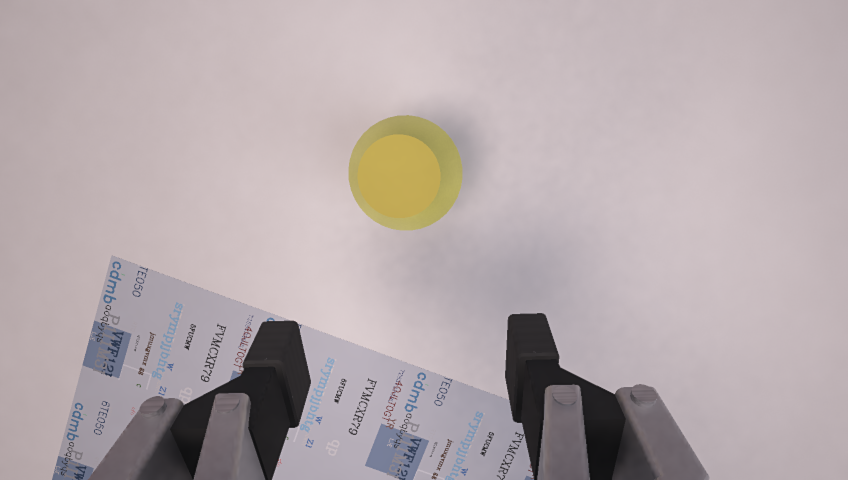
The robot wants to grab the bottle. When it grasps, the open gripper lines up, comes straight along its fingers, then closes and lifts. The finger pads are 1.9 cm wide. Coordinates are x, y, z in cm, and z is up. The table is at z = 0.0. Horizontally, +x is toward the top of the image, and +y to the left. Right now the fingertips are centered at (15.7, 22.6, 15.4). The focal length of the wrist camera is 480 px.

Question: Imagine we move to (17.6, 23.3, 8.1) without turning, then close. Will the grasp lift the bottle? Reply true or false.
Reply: false
